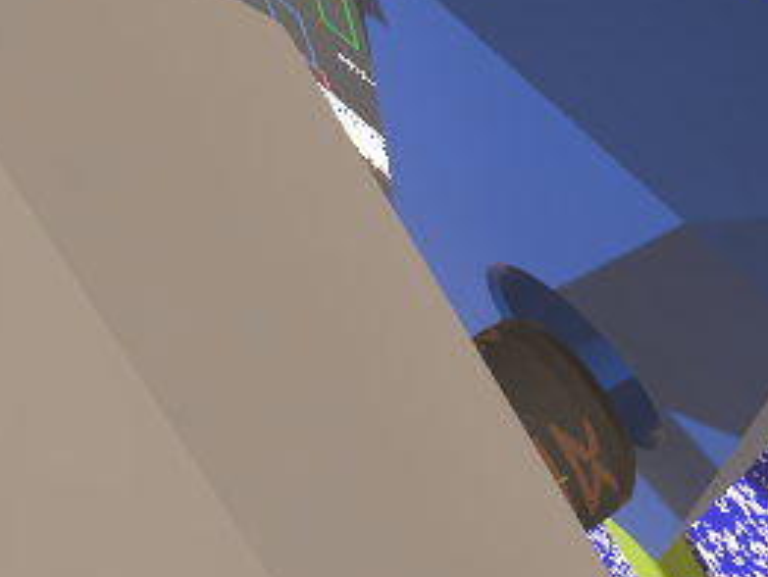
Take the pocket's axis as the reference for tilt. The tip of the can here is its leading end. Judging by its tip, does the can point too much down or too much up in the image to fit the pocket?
down

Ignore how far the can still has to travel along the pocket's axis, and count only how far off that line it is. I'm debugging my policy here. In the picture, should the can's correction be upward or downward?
Upward

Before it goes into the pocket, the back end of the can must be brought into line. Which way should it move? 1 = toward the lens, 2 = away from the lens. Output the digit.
2

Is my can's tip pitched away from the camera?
Yes.

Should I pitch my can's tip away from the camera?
No.
